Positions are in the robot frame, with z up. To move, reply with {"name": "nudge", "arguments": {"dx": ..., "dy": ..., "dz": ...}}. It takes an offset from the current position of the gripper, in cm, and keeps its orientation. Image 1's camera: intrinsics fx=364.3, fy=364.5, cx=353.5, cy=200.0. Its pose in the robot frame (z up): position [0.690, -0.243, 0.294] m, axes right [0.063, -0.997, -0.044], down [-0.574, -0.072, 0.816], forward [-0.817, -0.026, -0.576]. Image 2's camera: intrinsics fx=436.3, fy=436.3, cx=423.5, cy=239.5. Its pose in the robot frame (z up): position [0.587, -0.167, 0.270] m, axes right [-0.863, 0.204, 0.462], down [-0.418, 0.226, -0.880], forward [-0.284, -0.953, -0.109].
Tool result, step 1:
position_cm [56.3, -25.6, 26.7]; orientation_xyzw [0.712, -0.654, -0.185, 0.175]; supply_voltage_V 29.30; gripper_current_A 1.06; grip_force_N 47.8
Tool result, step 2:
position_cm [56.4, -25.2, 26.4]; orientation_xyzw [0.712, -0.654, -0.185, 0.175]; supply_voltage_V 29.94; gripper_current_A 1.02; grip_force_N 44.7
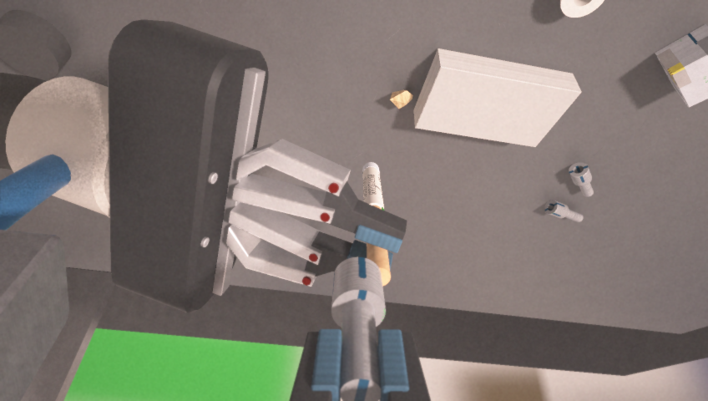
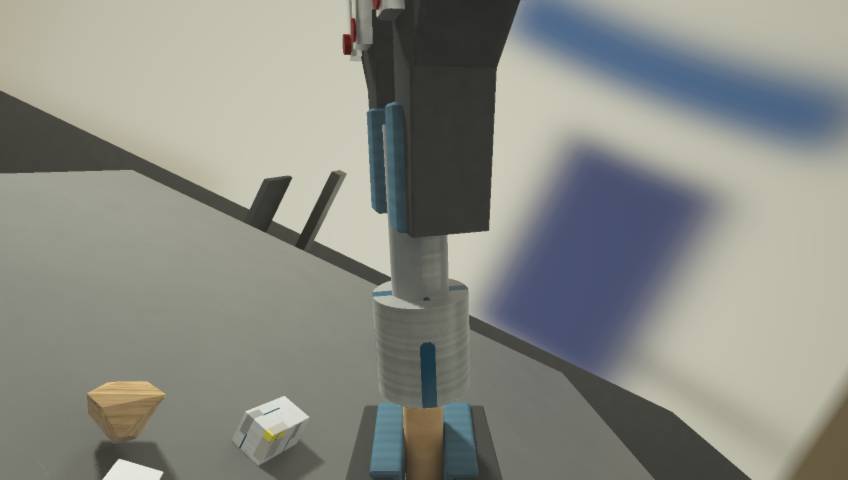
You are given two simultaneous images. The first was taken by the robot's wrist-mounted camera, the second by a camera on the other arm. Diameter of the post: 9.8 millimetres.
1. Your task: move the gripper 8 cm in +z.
{"name": "nudge", "arguments": {"dx": 0.0, "dy": 0.0, "dz": 8.0}}
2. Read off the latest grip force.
44.7 N
